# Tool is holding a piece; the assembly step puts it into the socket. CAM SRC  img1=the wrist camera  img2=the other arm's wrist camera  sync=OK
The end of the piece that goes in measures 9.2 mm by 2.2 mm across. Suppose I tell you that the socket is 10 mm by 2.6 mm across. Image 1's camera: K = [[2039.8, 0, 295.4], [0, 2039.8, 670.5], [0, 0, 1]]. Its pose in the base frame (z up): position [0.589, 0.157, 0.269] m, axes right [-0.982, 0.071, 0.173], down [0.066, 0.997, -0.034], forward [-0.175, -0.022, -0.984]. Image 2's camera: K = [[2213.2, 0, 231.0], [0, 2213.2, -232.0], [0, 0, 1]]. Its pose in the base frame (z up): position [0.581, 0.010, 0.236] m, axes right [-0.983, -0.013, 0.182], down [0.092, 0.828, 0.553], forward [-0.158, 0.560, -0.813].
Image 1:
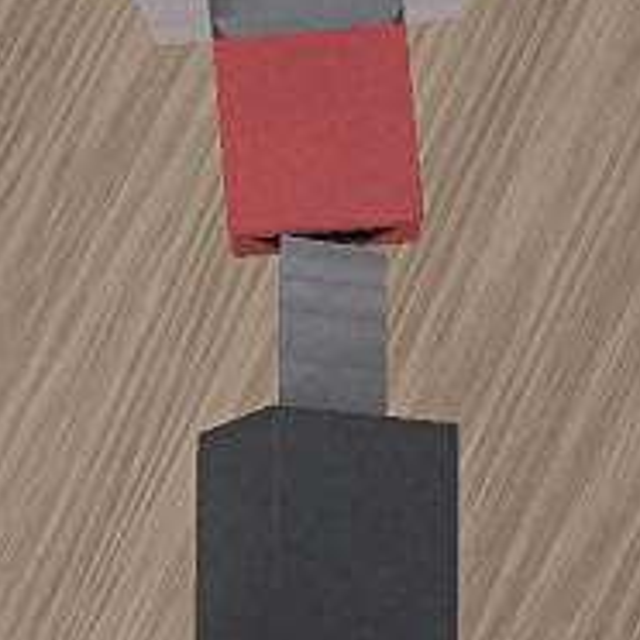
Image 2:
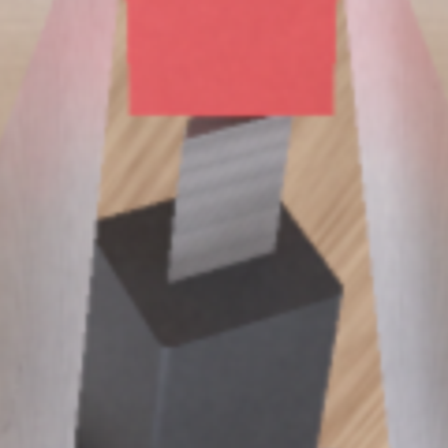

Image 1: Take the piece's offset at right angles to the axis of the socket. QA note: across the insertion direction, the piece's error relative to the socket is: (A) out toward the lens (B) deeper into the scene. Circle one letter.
A

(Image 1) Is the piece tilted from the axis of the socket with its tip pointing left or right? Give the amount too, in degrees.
Right, 5.4 degrees

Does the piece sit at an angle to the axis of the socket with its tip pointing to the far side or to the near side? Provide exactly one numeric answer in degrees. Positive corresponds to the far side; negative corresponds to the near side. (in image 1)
-1.1

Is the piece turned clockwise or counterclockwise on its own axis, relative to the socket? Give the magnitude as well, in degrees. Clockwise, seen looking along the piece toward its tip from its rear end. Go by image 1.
Clockwise, 27.3 degrees
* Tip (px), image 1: [327, 246]
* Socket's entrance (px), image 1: [326, 238]
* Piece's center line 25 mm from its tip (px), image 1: [324, 574]
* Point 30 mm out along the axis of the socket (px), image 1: [359, 626]
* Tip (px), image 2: [231, 116]
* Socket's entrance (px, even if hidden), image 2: [231, 90]
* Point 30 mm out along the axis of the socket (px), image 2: [231, 385]
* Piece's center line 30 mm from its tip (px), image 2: [197, 403]
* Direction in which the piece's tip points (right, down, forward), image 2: [0.09, -0.85, -0.52]
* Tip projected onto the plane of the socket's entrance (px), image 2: [231, 104]
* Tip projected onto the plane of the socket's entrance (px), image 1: [326, 232]

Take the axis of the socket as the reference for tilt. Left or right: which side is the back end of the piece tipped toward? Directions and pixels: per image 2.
Left

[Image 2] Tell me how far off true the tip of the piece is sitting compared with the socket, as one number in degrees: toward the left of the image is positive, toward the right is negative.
-5.3°

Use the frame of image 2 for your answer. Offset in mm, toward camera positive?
1.6 mm

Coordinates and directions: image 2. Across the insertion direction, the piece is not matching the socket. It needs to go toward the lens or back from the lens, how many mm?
Back from the lens, 1.6 mm.
